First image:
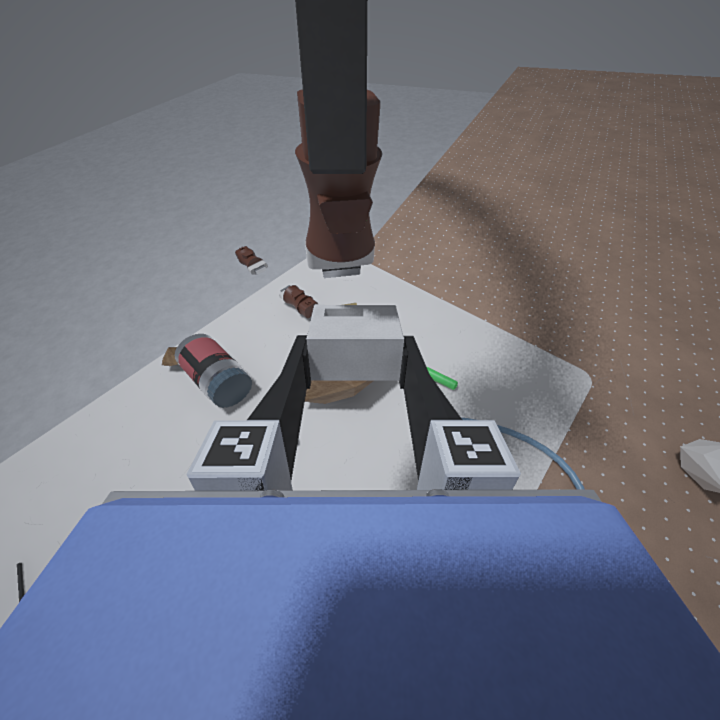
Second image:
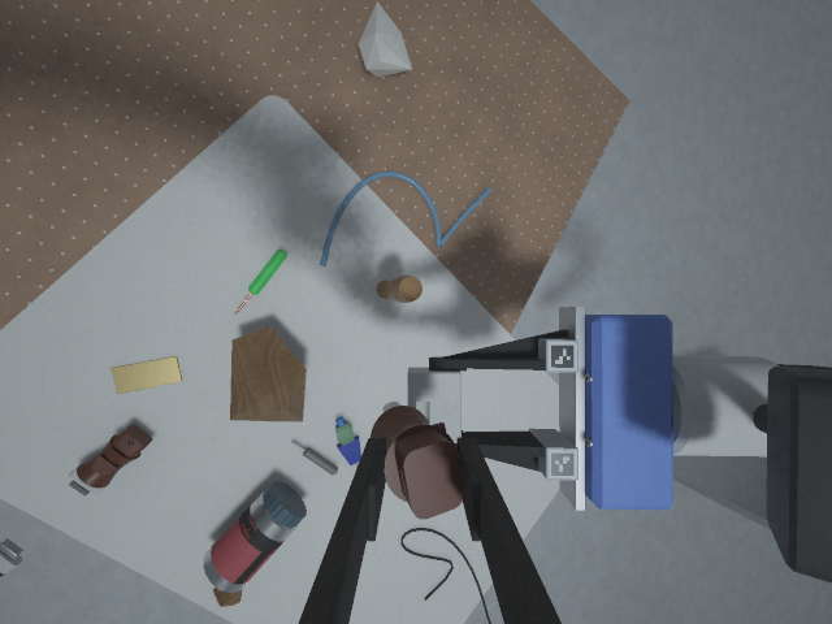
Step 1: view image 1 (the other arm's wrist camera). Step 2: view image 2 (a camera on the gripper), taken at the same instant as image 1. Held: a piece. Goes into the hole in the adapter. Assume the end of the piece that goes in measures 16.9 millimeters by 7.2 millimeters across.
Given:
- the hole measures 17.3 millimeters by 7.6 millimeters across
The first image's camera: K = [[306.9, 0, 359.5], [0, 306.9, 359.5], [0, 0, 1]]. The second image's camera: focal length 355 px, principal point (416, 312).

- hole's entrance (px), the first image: (343, 312)
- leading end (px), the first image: (340, 272)
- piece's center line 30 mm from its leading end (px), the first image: (339, 205)
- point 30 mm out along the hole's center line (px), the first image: (342, 242)
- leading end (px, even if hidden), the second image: (394, 428)
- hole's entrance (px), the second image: (422, 417)
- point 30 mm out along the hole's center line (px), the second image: (424, 436)
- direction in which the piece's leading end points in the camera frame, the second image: [-0.28, 0.03, 0.96]
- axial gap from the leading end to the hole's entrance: 12.9 mm
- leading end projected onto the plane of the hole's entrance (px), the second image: (395, 420)
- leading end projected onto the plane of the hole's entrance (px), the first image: (341, 298)
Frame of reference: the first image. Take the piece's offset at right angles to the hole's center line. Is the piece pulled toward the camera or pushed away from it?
pushed
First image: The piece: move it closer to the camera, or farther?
Closer
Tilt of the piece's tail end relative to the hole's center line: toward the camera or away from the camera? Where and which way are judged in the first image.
toward
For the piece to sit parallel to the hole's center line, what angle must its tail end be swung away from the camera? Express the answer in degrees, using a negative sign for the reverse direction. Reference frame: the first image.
16
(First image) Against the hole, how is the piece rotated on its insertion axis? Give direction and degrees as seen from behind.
Anticlockwise 11°
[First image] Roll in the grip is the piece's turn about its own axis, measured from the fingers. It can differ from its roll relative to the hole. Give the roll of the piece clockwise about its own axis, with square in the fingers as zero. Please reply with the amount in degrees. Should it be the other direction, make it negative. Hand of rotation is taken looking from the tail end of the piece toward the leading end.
-11
